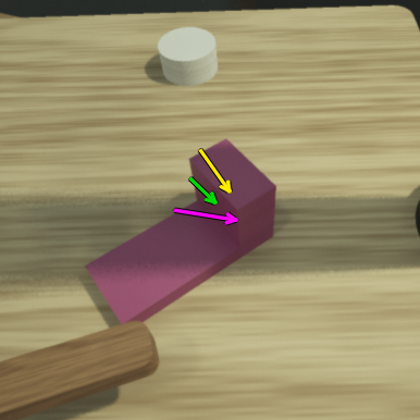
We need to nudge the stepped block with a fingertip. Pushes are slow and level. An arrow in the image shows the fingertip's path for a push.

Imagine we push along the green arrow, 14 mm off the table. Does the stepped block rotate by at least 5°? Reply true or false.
true
